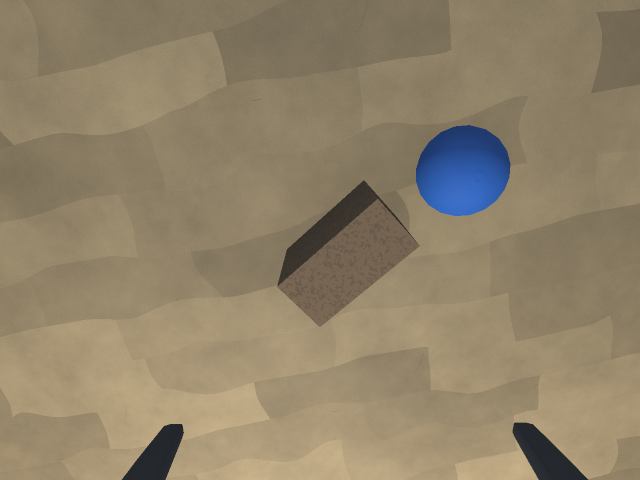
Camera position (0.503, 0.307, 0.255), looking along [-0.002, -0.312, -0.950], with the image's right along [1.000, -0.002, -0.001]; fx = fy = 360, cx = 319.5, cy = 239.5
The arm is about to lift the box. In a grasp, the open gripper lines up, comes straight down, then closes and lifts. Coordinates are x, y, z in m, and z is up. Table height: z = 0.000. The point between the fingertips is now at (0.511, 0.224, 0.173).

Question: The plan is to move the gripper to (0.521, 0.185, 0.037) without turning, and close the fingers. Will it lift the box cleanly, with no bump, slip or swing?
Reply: No.

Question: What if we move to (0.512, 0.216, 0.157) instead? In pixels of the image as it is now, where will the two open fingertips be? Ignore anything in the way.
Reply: (205, 408) and (487, 406)

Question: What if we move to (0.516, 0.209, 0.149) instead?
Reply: (225, 407) and (486, 406)

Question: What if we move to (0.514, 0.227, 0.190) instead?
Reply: (167, 475) and (563, 473)

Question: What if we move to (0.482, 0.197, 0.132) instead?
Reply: (156, 399) and (382, 398)

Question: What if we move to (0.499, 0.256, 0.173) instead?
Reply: (119, 330) and (485, 328)
